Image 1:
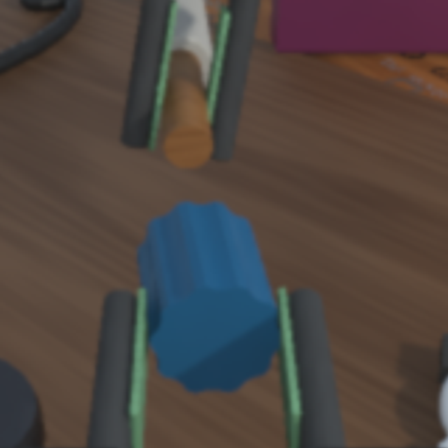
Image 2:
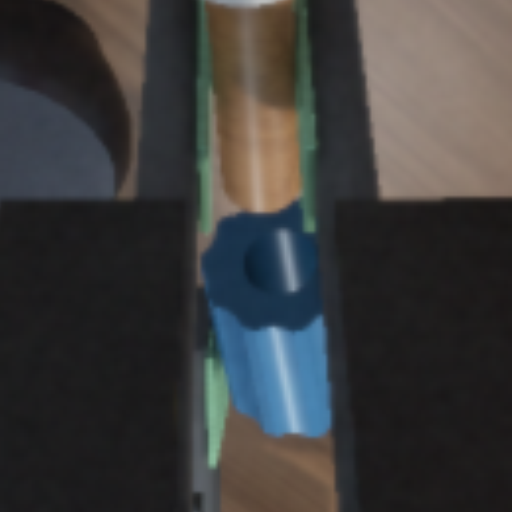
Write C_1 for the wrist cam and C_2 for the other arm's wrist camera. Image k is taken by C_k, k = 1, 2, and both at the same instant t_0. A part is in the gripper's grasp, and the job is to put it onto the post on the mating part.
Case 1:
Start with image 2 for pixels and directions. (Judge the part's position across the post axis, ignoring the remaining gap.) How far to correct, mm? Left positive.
1.4 mm
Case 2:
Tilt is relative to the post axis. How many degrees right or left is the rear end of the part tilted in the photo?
3.8° right.
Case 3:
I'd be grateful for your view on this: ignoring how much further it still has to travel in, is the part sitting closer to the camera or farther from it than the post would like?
farther
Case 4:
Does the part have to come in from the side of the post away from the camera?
Yes
